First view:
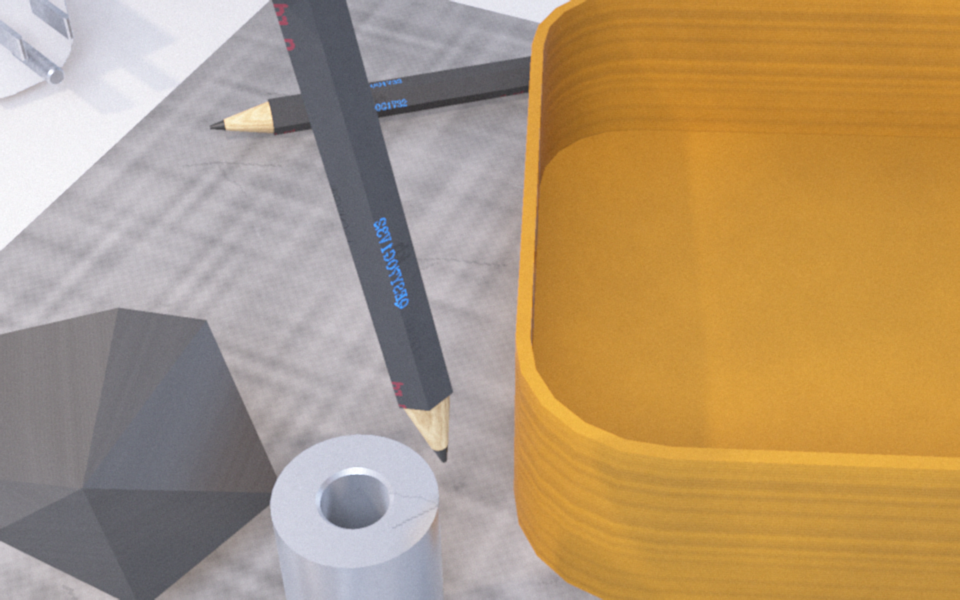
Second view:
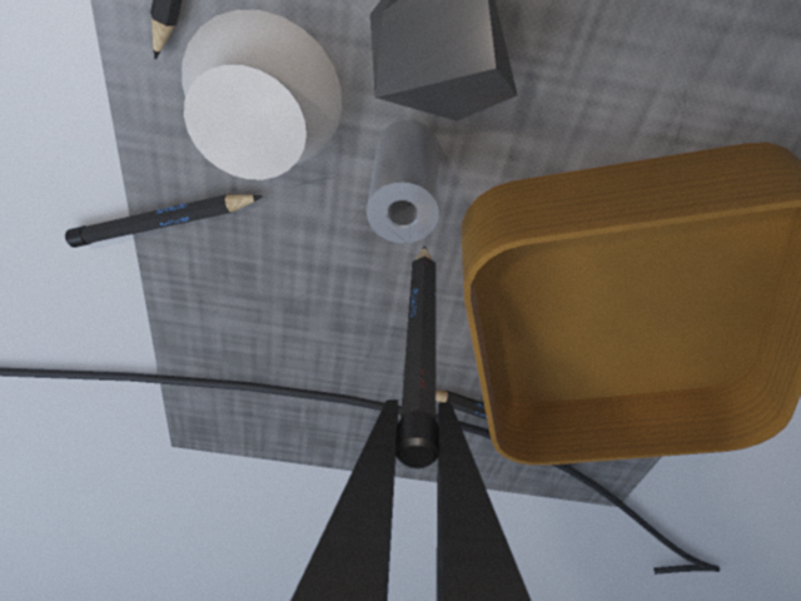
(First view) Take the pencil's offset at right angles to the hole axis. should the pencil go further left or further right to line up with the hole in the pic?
further left

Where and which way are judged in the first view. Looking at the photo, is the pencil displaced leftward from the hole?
No

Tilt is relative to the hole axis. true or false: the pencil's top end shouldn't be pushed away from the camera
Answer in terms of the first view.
true

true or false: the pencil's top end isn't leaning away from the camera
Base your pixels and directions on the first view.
false

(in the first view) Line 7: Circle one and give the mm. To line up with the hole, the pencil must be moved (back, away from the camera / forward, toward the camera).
Forward, toward the camera, 3 mm

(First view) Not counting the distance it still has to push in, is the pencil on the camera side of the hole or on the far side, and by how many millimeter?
On the far side, 3 mm.

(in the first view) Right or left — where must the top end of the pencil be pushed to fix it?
It must be pushed to the right.

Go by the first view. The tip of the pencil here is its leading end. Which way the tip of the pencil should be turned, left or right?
It should be turned to the left.

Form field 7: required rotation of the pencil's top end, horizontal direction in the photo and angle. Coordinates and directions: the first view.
Right, 9.5°
